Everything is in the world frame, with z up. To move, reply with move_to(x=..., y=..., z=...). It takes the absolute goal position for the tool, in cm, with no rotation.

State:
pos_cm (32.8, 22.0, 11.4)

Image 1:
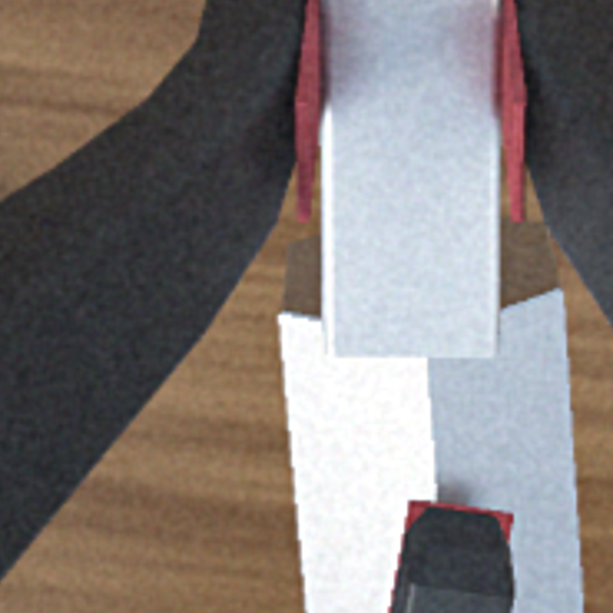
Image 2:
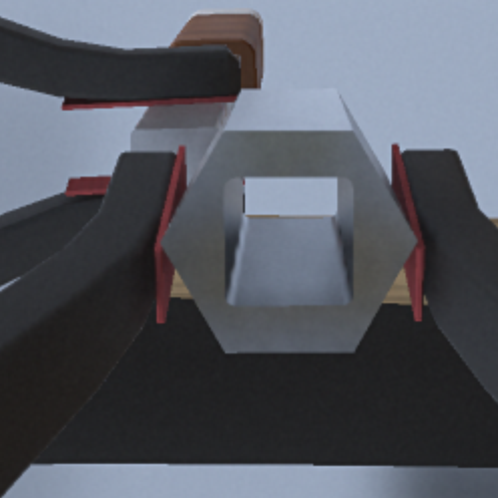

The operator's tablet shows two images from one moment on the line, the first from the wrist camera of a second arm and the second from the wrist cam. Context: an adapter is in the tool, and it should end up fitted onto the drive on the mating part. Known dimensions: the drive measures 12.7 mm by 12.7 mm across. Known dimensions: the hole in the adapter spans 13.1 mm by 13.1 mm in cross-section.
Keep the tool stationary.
move_to(x=32.8, y=22.0, z=11.4)
